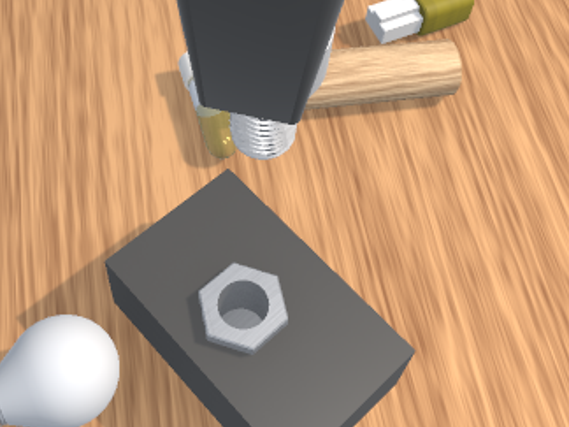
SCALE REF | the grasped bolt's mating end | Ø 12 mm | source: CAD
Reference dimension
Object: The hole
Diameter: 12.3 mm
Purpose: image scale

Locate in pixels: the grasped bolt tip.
(262, 131)
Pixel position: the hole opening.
(243, 304)
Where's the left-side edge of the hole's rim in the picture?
(217, 302)
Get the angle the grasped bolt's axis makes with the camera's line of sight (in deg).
26°
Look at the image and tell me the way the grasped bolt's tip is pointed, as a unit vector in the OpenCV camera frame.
[-0.05, 0.46, 0.89]
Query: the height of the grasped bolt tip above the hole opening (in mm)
63.9 mm
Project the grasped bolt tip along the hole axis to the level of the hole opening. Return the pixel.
(248, 277)
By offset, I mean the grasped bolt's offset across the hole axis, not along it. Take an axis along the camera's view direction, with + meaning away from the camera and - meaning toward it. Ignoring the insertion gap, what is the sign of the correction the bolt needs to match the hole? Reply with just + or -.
-
